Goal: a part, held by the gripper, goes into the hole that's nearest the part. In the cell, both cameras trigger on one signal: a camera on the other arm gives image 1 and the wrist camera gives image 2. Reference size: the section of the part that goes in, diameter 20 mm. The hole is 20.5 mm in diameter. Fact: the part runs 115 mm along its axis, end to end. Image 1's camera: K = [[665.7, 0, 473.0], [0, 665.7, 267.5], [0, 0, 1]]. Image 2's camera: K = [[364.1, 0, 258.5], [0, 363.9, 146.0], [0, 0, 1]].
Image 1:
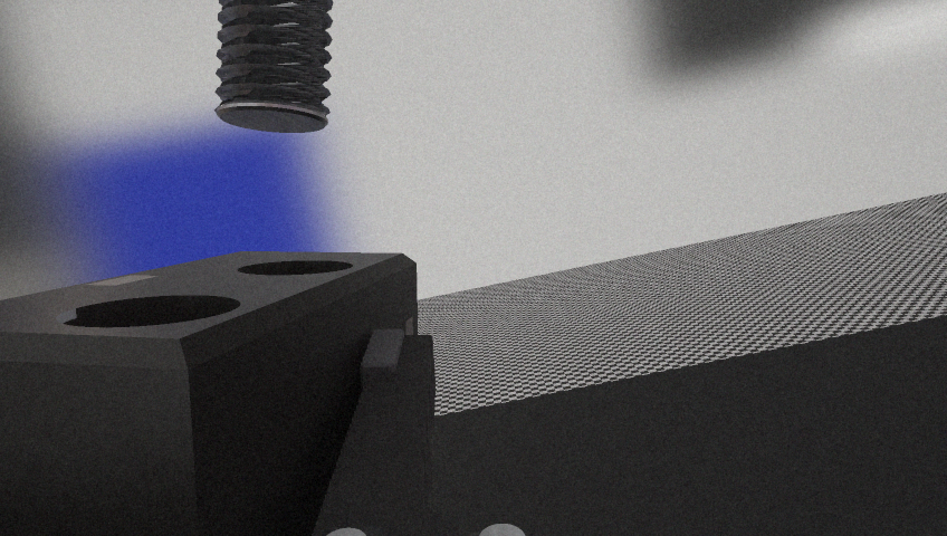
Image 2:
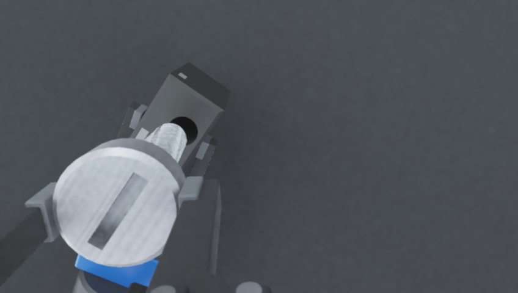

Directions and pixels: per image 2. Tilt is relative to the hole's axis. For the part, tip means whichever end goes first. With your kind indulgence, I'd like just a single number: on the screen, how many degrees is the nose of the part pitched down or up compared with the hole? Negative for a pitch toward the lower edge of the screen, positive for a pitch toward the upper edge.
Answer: -6°

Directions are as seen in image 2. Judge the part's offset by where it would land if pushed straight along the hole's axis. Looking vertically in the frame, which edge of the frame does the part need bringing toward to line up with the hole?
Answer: The bottom edge

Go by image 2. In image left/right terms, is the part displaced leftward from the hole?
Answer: Yes

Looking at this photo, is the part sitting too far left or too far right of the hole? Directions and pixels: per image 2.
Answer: It's sitting too far left.

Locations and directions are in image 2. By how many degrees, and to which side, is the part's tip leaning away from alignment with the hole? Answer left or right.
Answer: 5 degrees, left
